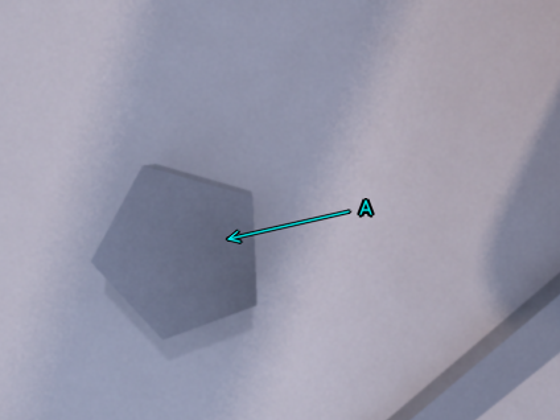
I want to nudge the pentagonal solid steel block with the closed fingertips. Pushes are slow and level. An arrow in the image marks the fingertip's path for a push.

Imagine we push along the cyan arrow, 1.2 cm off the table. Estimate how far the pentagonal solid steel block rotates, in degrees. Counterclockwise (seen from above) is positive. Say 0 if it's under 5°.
0
